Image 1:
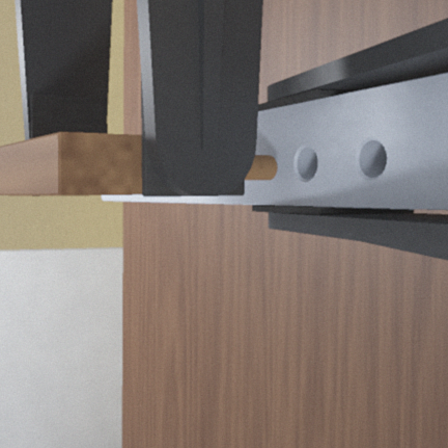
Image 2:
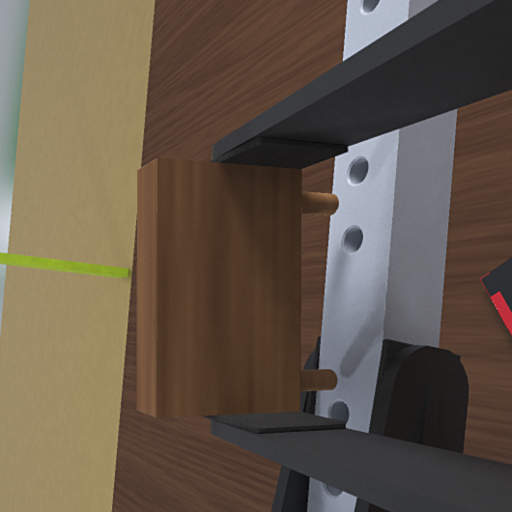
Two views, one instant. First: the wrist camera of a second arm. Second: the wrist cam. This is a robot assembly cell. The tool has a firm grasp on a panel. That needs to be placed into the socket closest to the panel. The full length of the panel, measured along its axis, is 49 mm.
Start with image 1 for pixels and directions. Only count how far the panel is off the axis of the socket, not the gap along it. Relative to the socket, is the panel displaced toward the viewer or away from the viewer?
Away from the viewer

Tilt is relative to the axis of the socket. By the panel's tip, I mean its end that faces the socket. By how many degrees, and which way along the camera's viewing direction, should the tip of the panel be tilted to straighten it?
5° toward the camera

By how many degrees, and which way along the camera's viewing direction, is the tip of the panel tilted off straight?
5° away from the camera

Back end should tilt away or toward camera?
away

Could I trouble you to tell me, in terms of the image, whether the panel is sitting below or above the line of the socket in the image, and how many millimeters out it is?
Below, 0.8 mm

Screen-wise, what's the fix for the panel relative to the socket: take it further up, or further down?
Take it further up on the screen.

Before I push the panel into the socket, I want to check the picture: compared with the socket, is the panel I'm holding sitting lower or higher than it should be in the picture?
lower
